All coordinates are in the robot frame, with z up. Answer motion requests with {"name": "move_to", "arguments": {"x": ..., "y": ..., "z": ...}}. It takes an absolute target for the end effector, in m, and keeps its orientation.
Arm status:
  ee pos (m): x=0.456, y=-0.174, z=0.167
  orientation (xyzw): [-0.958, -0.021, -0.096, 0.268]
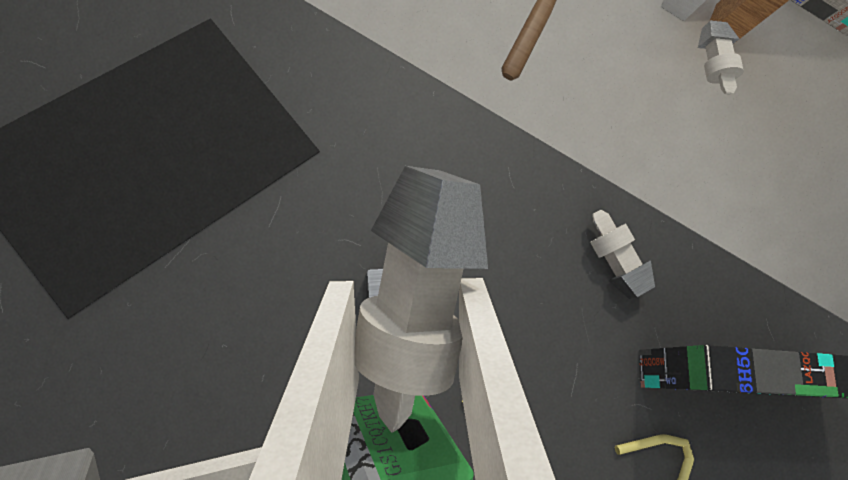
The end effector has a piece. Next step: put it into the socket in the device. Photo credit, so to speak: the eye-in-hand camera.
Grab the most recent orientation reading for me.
[-0.958, -0.021, -0.096, 0.268]
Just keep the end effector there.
{"name": "move_to", "arguments": {"x": 0.456, "y": -0.174, "z": 0.167}}
